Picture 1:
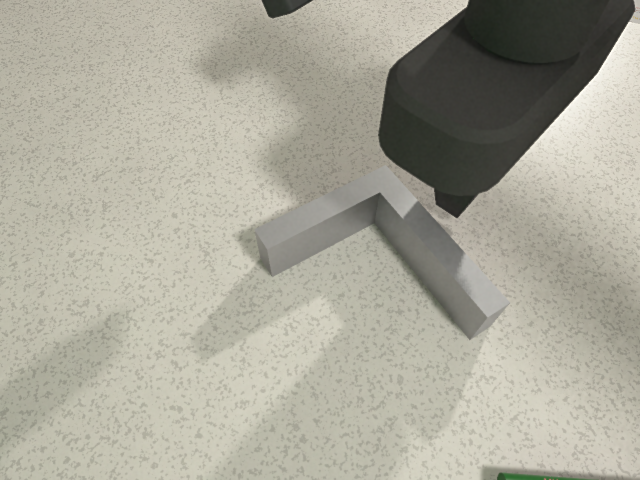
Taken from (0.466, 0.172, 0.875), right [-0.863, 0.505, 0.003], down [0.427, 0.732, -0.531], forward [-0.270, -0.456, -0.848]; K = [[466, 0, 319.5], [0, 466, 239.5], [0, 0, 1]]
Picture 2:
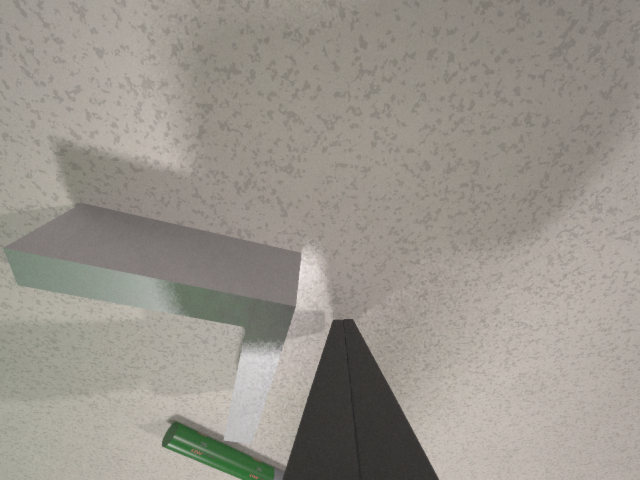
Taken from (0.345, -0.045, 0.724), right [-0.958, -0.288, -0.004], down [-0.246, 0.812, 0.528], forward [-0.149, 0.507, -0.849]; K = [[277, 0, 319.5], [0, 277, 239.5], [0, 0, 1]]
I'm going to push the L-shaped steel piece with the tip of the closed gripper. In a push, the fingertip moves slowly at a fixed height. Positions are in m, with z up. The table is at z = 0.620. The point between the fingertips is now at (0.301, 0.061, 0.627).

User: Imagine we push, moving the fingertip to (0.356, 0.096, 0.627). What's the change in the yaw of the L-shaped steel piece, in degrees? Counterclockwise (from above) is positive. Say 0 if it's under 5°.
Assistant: -28

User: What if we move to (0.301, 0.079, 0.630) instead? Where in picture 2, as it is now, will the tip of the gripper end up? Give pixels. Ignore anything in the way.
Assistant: (331, 354)

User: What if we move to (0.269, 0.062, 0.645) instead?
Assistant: (408, 373)
